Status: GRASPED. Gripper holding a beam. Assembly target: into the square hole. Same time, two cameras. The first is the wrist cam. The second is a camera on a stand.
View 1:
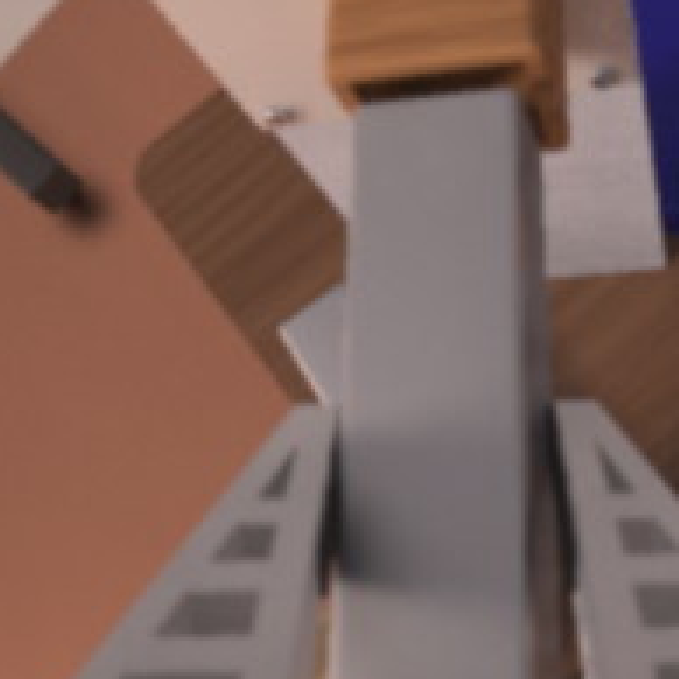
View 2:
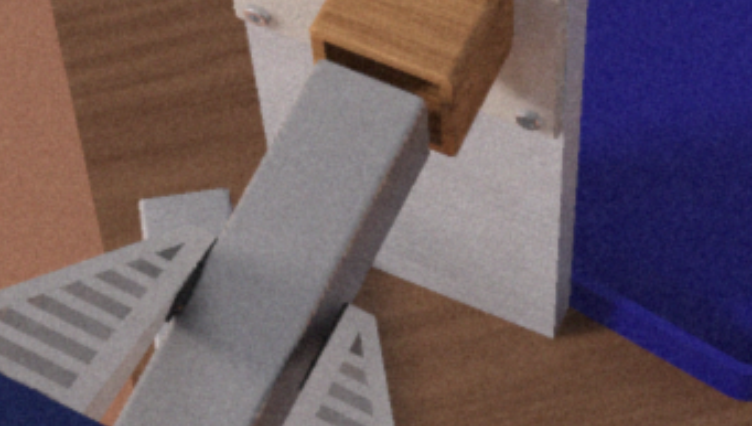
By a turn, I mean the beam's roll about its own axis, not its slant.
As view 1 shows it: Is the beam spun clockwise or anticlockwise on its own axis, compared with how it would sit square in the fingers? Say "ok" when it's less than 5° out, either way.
Anticlockwise
